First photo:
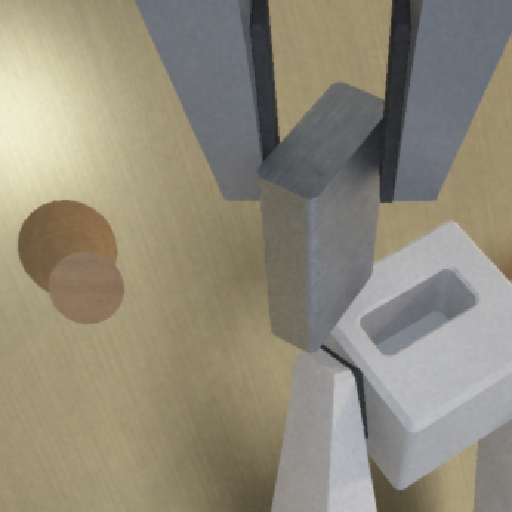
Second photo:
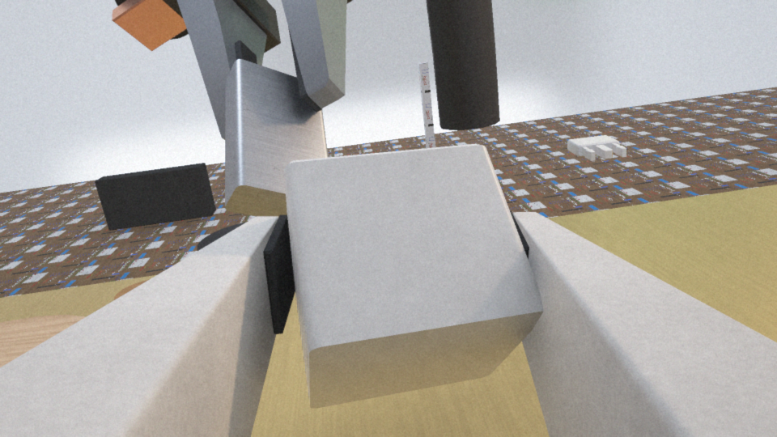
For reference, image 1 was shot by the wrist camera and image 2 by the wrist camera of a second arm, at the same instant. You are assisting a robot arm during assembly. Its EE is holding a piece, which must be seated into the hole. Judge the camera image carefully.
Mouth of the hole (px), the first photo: (418, 309)
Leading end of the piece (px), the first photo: (322, 300)
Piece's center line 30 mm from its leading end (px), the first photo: (324, 177)
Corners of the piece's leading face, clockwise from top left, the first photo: (331, 248), (375, 270), (313, 355), (267, 331)
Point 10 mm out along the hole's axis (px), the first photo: (423, 279)
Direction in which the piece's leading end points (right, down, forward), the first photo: [-0.02, 0.47, 0.88]
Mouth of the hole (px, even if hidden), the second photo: (369, 211)
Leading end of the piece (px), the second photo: (281, 207)
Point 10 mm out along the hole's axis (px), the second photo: (360, 171)
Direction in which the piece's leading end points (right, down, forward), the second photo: [0.16, 0.82, -0.54]
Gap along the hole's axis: 8.1 mm
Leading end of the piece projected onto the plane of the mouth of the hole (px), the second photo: (285, 240)
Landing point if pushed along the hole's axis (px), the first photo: (323, 323)

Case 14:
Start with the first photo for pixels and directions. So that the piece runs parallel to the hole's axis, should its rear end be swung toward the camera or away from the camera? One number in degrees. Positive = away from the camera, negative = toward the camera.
-3.8

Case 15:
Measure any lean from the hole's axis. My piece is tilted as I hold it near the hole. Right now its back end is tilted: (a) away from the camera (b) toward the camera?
a

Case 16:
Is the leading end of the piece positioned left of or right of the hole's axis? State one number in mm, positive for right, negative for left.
-17.9

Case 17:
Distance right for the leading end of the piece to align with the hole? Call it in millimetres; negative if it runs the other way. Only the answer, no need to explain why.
17.9

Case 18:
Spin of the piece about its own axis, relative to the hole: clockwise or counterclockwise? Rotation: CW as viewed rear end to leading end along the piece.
Counterclockwise

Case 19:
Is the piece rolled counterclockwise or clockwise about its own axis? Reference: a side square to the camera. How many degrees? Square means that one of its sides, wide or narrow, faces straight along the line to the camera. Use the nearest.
Clockwise, 30.3°

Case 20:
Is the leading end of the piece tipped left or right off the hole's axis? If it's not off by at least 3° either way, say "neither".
neither

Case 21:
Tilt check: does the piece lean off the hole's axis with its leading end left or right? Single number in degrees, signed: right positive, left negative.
-0.7

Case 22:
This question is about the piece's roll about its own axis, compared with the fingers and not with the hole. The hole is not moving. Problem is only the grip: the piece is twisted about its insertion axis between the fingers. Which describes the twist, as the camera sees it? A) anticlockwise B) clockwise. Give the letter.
B

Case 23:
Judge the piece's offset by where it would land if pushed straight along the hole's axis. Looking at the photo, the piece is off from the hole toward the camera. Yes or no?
Yes

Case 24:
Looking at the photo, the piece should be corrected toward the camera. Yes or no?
No
